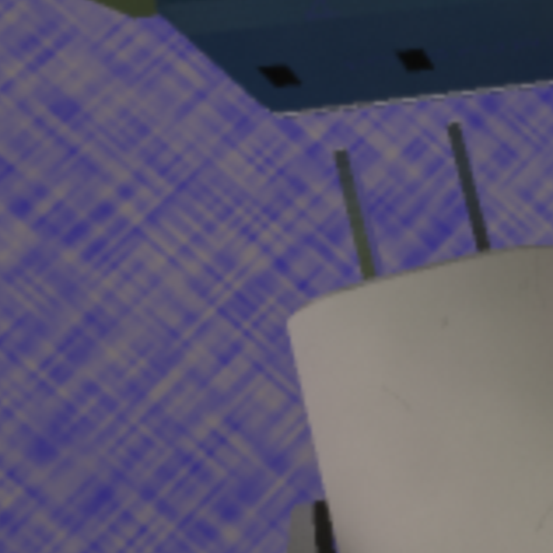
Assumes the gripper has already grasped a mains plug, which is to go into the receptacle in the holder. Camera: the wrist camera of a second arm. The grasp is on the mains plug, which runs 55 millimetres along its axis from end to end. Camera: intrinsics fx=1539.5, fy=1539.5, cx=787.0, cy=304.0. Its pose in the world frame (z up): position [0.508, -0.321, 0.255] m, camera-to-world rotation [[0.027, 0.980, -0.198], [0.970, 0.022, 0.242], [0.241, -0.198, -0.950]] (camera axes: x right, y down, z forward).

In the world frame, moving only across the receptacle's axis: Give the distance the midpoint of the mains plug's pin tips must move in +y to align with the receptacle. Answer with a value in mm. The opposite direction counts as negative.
-5
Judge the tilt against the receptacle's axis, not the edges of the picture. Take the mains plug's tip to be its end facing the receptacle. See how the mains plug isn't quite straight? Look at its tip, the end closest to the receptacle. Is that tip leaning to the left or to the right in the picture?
Left
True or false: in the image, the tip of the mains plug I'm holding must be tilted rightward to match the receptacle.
True
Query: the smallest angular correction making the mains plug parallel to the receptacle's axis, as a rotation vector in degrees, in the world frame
[-1, 5, -6]
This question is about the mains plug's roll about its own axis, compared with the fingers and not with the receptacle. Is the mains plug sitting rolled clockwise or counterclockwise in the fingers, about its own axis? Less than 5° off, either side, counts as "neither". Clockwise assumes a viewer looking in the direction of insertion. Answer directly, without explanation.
counterclockwise
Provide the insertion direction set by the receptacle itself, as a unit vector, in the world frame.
[-0.99, -0.13, 0.07]
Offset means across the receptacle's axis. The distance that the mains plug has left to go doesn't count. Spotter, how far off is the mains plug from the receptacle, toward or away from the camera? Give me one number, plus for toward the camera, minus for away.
-27 mm
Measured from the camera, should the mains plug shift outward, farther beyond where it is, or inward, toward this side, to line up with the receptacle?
Inward
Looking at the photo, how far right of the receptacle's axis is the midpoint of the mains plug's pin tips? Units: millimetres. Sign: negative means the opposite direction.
4
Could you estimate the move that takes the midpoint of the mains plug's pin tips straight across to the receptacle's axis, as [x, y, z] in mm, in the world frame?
[2.4, -4.8, 26.7]
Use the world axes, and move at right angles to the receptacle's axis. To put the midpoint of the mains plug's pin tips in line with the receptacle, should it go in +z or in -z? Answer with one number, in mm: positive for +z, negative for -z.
27
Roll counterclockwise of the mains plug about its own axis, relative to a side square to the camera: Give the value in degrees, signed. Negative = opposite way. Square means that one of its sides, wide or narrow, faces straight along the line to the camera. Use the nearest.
6
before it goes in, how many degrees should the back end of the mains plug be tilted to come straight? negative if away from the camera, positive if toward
-4°
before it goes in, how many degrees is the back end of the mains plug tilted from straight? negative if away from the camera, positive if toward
+4°
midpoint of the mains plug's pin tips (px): (400, 141)
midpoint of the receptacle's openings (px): (348, 68)
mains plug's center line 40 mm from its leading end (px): (484, 484)
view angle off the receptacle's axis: 74°
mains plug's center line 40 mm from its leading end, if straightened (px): (442, 493)
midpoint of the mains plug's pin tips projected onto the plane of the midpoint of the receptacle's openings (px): (399, 131)
